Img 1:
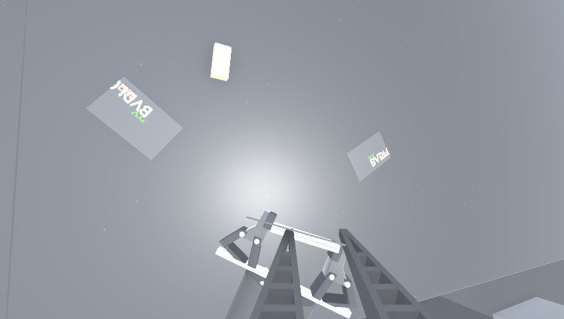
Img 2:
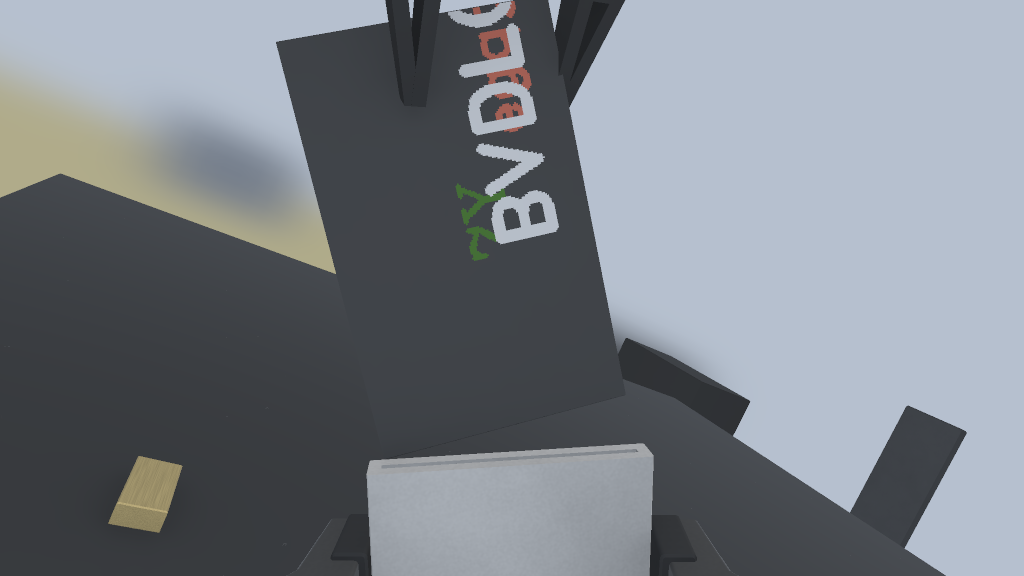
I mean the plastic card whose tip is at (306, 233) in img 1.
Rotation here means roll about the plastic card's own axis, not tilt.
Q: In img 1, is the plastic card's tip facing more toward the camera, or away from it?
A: away
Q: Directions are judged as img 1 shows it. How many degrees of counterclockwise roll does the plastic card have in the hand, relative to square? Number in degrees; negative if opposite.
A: -15
